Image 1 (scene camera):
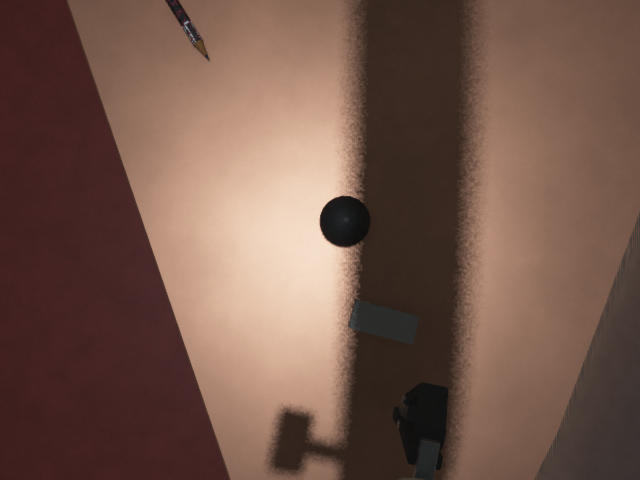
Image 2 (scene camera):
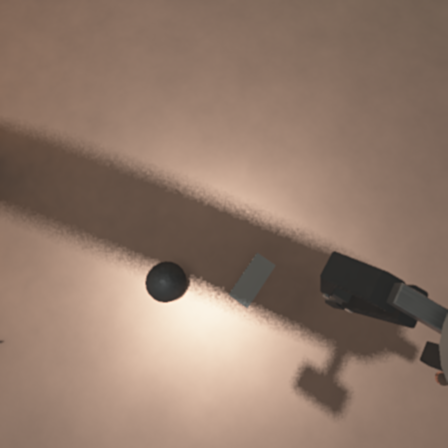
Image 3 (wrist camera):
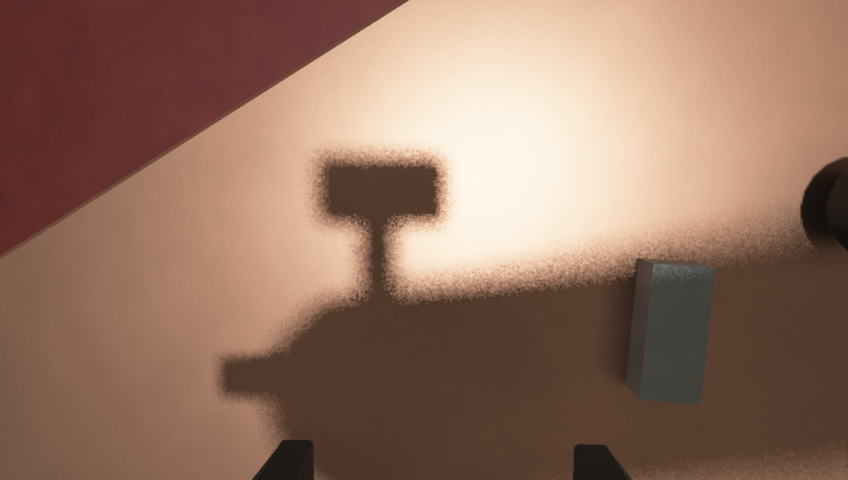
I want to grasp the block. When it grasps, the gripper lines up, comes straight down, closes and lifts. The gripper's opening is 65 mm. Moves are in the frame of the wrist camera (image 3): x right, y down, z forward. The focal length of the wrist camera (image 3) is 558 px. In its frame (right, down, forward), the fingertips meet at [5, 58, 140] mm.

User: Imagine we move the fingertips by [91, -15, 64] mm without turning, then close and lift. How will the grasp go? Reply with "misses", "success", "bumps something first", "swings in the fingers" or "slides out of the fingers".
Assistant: misses

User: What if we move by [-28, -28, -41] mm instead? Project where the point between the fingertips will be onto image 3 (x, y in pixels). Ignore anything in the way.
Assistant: [294, 409]

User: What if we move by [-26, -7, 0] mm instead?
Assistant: [338, 444]

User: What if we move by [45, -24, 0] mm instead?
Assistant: [622, 373]

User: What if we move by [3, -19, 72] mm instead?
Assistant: [445, 342]

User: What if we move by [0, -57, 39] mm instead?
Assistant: [438, 243]
